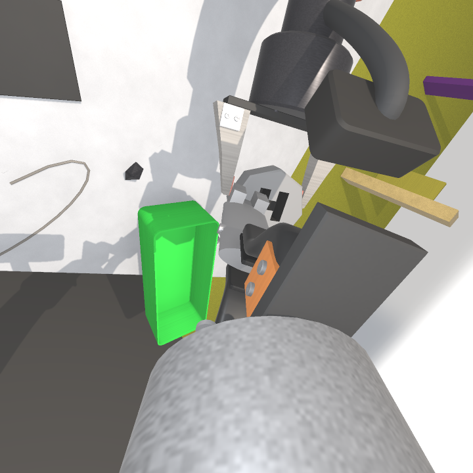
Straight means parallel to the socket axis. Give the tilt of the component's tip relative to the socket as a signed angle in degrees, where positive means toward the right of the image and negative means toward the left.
+13°
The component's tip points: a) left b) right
b
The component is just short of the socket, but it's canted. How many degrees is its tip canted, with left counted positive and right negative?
-13°
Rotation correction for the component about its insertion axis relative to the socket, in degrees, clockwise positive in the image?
-7
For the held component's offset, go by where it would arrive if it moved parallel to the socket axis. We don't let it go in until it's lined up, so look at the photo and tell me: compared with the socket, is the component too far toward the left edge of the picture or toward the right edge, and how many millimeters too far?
Toward the left edge, 30.0 mm
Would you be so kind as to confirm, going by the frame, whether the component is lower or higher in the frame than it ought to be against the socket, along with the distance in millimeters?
Higher, 8.4 mm
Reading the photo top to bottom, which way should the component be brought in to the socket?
Toward the bottom
